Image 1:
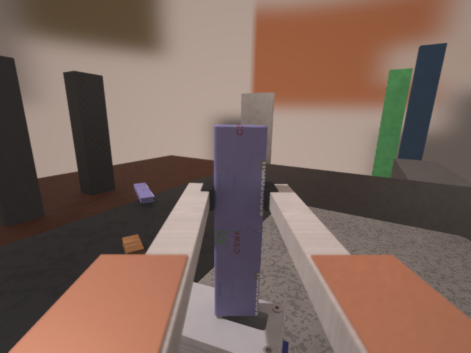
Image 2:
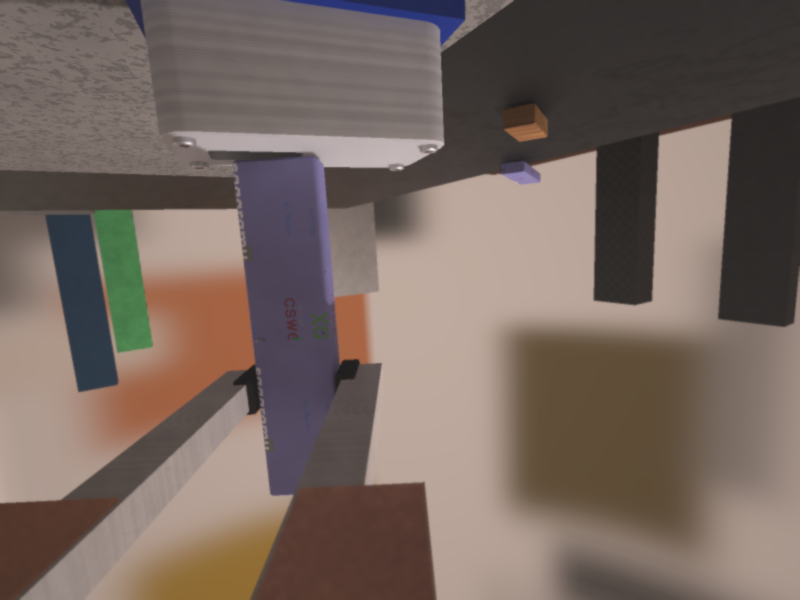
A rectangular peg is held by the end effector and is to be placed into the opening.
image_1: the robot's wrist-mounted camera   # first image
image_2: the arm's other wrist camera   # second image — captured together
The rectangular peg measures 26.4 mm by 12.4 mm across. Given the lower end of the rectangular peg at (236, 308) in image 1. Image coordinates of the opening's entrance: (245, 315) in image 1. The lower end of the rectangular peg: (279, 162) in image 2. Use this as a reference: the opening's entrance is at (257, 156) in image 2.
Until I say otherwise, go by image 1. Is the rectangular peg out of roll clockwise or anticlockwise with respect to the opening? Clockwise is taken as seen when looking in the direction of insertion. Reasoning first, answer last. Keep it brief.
Across its leading end, its midline runs from (216, 308) to (256, 308)
Matched to the opening, that would run from (217, 303) to (255, 314)
So it's rolled about 20° anticlockwise
Answer: Anticlockwise

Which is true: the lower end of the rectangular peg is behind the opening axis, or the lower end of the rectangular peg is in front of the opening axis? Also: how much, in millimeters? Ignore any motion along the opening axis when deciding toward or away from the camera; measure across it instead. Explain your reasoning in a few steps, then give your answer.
Image 1: leading end at (236, 308), opening at (245, 315)
Image 2: leading end at (279, 162), opening at (257, 156)
Let g be the gap along the axis, d the offset away from image 1's camera, and s the offset to the right in image 1
s ≈ -5.8 mm
In image 1 it looks 3.5 mm out along the axis: 0.71 g + 0.71 d + 0.02 s = 3.5
In image 2 it looks 1.7 mm out along the axis: 0.98 g + 0.2 d + 0.05 s = 1.7
Solving: g = 1.2 mm, d = 3.8 mm
Answer: Behind, 3.8 mm

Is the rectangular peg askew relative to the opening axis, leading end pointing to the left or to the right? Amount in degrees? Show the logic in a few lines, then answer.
Leading end at (236, 308)
50 mm back along its center line: (237, 236)
If it were straight, that would be at (237, 236)
The difference has a component of 0.0 px to the left
At about 1.74 px/mm, that's 0.0 / 1.74 = 0.0 mm
Its back end leans asin(0.0 / 50) = 0° that way
Answer: 0 degrees

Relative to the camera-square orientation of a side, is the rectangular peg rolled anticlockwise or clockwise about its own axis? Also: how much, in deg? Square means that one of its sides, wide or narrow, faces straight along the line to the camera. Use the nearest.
Anticlockwise, 3 degrees

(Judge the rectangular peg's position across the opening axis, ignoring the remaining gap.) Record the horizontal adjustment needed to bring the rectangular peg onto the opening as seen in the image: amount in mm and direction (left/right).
5.8 mm right

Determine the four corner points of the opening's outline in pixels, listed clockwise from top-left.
(228, 302), (269, 313), (264, 331), (220, 318)

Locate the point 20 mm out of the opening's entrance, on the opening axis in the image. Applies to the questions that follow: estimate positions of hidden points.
(246, 288)

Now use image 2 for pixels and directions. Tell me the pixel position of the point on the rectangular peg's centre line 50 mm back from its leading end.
(294, 315)

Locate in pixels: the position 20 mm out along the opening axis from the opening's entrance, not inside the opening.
(264, 222)

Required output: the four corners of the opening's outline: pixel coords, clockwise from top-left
(206, 150), (304, 152), (299, 161), (211, 159)

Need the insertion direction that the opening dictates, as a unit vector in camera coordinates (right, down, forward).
[-0.06, -0.99, -0.15]

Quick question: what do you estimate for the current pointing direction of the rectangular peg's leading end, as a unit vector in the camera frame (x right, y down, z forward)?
[-0.06, -0.99, -0.15]

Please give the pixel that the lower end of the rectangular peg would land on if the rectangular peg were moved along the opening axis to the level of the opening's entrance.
(279, 158)

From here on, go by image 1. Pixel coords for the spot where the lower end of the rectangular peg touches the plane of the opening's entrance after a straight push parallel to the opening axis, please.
(236, 310)

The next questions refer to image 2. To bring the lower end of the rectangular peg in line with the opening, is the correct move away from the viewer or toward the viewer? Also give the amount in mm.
Toward, 2.6 mm
